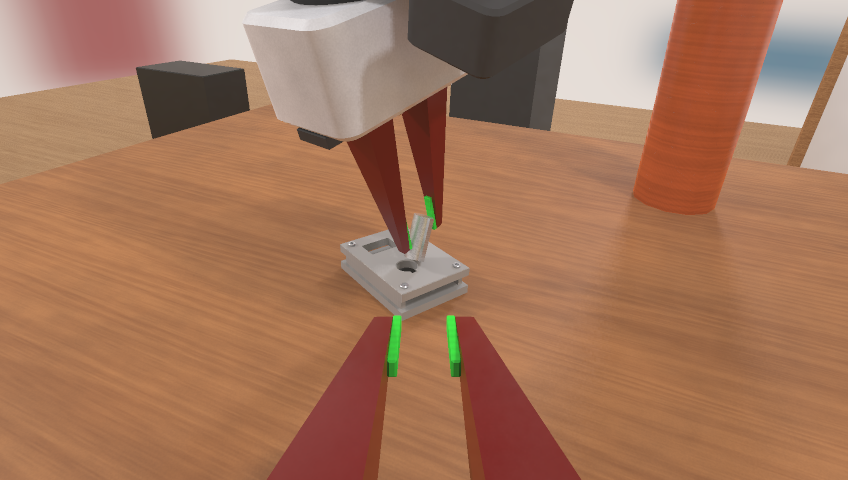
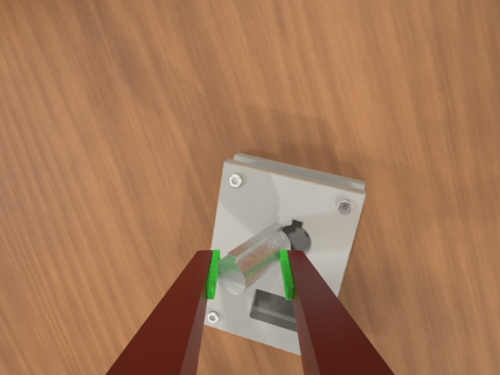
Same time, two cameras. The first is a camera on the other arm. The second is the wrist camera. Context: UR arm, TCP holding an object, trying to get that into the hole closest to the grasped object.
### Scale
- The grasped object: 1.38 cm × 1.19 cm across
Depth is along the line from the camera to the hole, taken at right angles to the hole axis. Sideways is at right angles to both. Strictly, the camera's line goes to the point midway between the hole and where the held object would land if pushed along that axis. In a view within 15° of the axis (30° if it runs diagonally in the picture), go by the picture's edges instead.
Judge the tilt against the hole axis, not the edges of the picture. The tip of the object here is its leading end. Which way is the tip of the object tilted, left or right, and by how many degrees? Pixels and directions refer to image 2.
Right, 19 degrees

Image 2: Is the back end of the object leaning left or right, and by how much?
Left, 19°

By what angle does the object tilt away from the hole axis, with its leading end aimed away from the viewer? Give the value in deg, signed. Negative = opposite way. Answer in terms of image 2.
-11

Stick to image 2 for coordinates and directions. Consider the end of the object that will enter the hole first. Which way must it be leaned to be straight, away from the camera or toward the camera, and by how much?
Away from the camera, 11°
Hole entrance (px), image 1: x=406, y=265
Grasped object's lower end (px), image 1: x=413, y=257
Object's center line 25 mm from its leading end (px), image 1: x=423, y=217
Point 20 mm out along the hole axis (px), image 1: x=407, y=235
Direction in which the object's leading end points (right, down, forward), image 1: [-0.23, 0.96, 0.16]
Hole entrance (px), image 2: x=292, y=242
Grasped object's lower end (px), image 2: x=276, y=243
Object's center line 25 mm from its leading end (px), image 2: x=231, y=275
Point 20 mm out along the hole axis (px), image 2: x=282, y=267
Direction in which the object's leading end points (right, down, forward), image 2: [0.59, -0.28, 0.76]
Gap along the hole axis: 3.3 mm
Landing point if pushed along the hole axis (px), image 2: x=277, y=239
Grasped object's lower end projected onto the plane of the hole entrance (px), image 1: x=413, y=262

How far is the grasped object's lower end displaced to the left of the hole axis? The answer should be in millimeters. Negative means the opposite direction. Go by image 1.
-3.9

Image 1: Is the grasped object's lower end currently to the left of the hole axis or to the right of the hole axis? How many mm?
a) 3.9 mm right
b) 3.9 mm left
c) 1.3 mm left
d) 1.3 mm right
a
